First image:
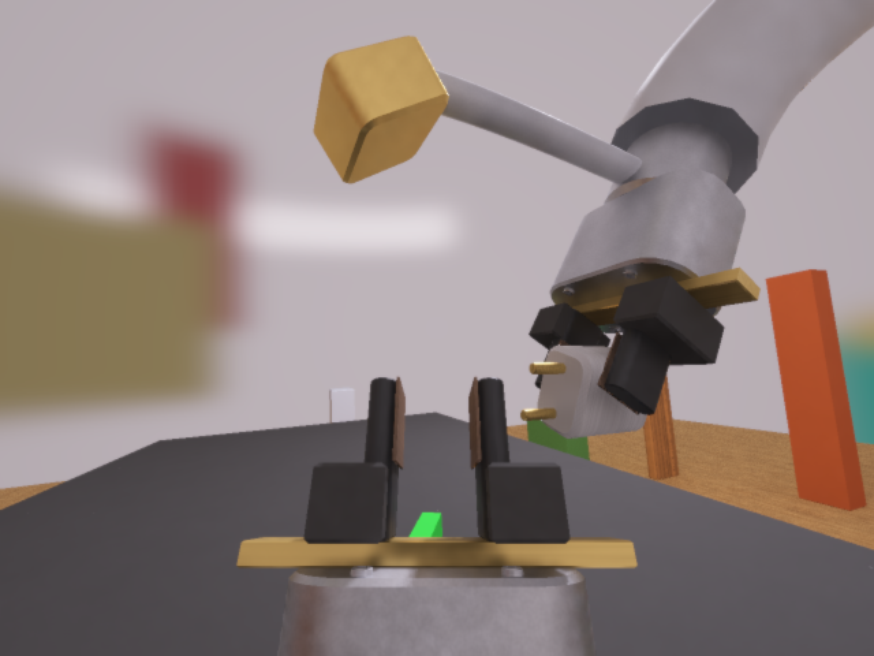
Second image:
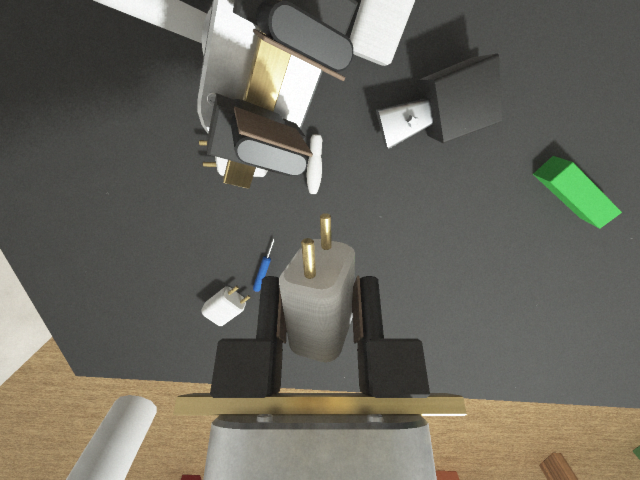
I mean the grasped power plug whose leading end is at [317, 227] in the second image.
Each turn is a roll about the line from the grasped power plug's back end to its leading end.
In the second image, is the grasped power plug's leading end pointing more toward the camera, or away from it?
Toward
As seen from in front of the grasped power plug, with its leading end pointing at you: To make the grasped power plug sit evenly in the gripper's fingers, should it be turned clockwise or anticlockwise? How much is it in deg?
Anticlockwise, 20°
